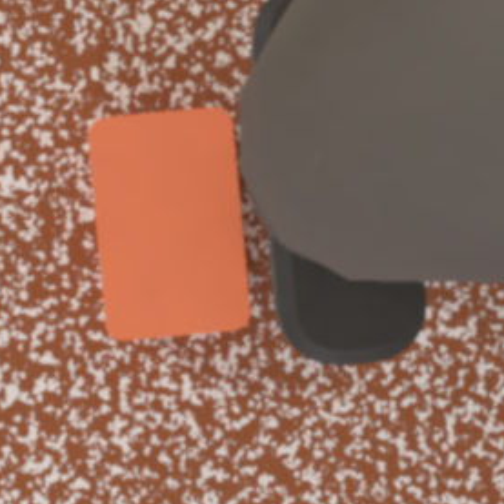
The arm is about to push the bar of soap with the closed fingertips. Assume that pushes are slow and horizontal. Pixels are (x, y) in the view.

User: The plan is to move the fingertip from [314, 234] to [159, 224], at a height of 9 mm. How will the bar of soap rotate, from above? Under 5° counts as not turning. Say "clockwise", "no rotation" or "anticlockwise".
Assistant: no rotation
